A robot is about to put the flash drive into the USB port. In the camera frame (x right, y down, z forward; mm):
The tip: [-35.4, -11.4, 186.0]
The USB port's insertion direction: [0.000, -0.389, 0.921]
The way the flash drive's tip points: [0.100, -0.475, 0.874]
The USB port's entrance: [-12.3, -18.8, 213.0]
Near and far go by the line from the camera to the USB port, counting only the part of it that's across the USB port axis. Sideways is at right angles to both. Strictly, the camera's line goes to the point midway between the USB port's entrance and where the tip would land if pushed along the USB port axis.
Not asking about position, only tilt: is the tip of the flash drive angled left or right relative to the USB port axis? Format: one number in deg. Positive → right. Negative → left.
3
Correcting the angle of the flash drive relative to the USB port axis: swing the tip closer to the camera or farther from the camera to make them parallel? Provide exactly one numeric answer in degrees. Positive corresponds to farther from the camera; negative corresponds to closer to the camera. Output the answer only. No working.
7
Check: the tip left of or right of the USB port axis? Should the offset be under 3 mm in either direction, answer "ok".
left
